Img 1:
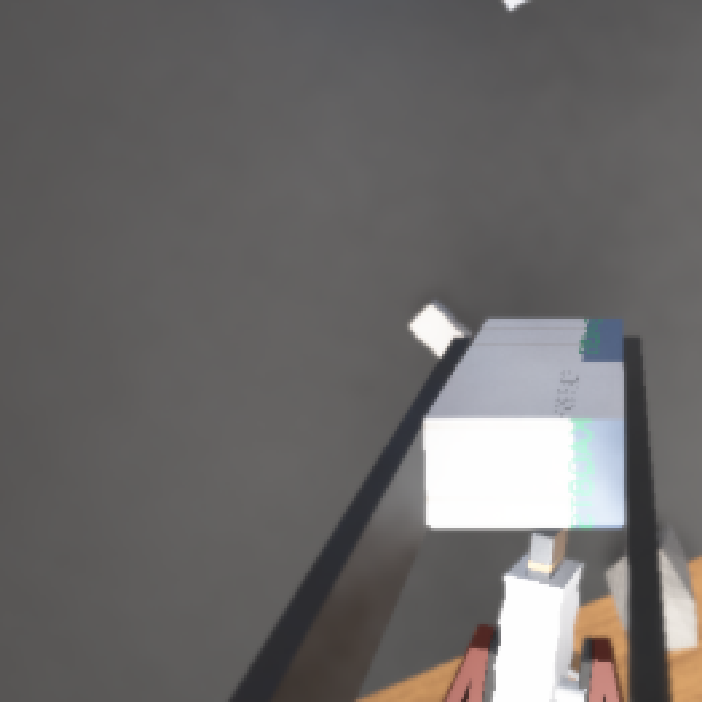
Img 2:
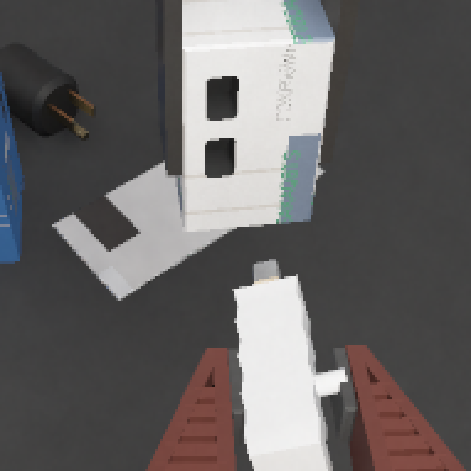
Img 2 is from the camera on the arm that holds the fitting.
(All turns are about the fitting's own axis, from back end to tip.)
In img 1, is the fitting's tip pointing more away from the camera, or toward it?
toward

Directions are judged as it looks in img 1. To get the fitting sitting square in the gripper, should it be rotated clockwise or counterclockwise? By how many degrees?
16 deg counterclockwise

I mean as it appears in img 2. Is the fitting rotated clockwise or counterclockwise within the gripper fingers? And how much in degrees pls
16 deg counterclockwise
